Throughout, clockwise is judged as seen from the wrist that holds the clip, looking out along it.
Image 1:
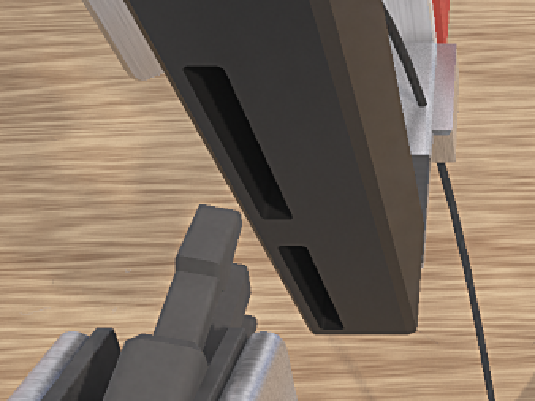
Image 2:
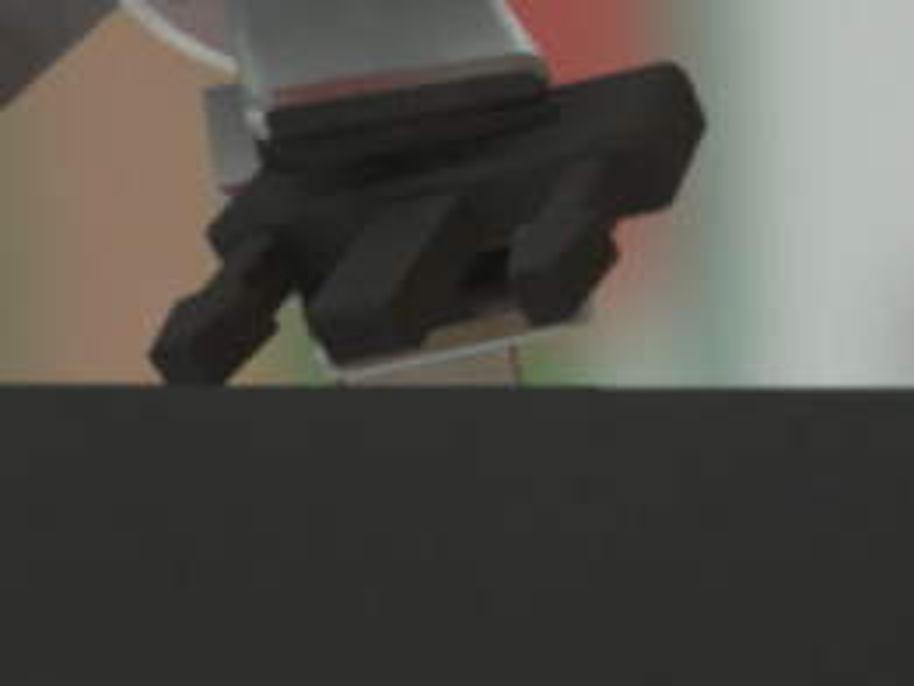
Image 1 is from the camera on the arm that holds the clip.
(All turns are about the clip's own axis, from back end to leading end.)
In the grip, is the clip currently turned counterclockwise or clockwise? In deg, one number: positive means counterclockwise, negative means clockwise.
-13
